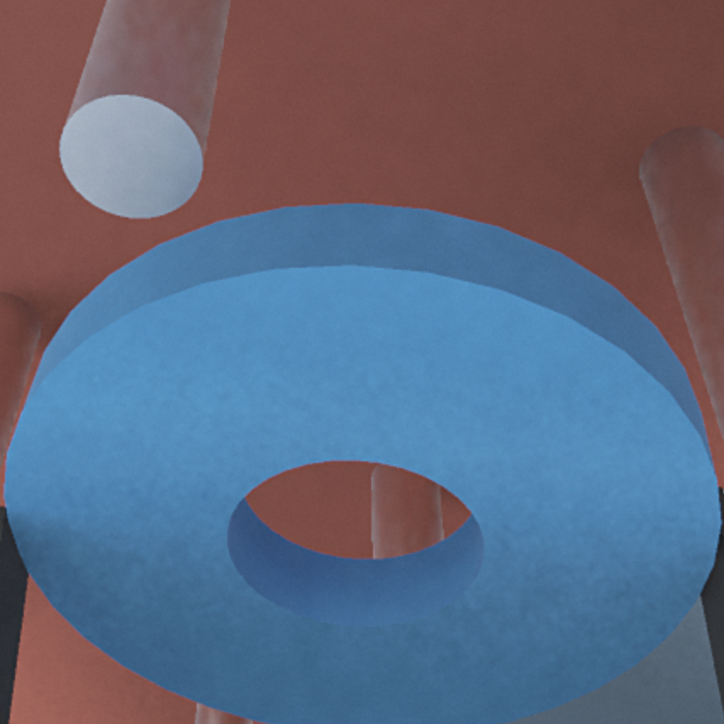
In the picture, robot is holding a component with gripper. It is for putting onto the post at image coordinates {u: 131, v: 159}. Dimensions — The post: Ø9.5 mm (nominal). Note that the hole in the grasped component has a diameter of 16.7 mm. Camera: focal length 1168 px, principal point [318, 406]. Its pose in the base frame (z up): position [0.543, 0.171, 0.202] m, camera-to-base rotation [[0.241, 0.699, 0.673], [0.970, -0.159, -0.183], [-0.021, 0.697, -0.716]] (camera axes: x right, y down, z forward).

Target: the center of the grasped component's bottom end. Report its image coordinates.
[359, 481]

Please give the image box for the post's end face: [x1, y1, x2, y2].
[59, 95, 202, 217]

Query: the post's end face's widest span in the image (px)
145

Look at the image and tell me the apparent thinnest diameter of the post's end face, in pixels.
119

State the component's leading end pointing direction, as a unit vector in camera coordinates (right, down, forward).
[0.08, -0.69, 0.72]

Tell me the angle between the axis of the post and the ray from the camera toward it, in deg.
34

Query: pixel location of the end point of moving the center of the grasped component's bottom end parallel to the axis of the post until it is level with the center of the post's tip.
[358, 356]

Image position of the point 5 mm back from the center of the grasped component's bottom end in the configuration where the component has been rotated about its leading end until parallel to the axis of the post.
[359, 538]

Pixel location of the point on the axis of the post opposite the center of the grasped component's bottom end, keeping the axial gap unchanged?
[101, 279]

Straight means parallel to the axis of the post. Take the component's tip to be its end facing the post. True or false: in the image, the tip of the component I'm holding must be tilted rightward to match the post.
False

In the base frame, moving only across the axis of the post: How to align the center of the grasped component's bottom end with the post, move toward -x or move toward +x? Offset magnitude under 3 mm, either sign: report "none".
-x

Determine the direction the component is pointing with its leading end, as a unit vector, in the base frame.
[0.02, 0.05, -1.00]

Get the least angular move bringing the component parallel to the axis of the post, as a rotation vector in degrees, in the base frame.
[-3, 1, 0]

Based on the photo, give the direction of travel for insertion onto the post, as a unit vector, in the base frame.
[0.00, 0.00, -1.00]

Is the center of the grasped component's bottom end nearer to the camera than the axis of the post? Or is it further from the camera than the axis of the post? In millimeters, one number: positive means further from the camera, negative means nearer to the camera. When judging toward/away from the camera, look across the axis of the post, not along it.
15.3
